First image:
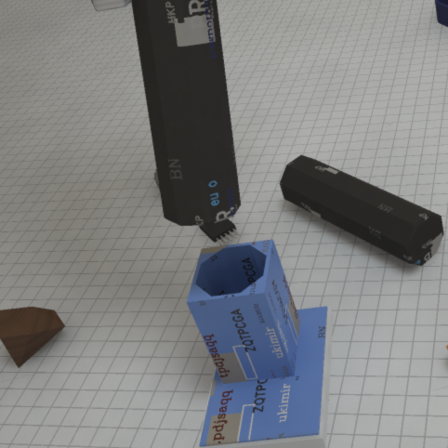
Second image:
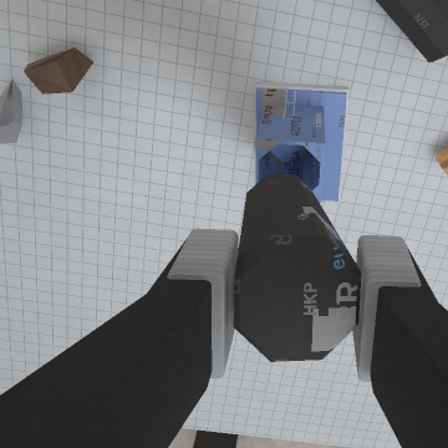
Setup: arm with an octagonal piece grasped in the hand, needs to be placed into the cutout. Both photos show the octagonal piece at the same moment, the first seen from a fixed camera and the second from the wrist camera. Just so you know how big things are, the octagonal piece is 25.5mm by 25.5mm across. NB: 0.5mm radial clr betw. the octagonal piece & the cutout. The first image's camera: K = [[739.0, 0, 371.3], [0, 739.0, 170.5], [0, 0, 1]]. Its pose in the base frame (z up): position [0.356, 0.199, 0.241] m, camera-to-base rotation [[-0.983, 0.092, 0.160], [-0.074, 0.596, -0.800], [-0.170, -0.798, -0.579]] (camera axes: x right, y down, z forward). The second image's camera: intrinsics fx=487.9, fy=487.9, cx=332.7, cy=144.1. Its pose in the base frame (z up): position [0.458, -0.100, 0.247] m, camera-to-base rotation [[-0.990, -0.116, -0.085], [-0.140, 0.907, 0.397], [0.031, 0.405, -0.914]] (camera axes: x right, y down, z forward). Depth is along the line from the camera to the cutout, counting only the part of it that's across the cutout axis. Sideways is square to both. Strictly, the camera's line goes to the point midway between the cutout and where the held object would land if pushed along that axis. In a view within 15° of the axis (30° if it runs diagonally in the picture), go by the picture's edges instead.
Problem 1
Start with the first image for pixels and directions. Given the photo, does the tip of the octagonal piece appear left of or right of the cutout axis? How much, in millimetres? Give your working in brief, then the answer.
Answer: Tip at [203, 214], cutout at [231, 269]
Gap along the axis ≈ 28.4 mm
Pushed straight in, it lands at [225, 270]
Its miss has a component of 5.5 px left
Scale that way ≈ 2.67 px/mm
Offset = 5.5 / 2.67 = 2.1 mm
Final answer: Left, 2.1 mm
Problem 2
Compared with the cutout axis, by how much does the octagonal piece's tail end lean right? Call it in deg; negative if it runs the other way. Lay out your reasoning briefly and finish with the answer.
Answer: Tip at [203, 214]
50 mm back along its center line: [185, 76]
If it were straight, that would be at [156, 95]
The difference has a component of 33.8 px right
At about 3.08 px/mm, that's 33.8 / 3.08 = 11.0 mm
Its tail end leans asin(11.0 / 50) = 13° that way, so its tip points left
Final answer: +13
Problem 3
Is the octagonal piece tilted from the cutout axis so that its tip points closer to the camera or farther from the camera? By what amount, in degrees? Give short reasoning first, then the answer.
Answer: If it were straight, the octagonal piece would be seen about 55° from end-on
It's seen about 72° from end-on
Its tail end leans 72 - 55 = 17° farther from the camera, so its tip points closer to the camera
Final answer: Closer, 17 degrees
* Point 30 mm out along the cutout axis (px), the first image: [208, 209]
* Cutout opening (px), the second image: [289, 172]
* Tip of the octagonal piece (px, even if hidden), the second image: [280, 206]
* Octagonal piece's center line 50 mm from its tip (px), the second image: [287, 242]
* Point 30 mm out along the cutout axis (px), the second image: [285, 208]
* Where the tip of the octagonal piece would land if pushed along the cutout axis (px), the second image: [284, 172]
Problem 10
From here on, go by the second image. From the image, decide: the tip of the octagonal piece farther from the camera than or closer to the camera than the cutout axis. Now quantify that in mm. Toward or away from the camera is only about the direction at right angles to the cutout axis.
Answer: Farther, 0.3 mm
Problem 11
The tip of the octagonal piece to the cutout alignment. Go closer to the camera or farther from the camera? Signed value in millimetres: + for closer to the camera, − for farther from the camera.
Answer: +0.3
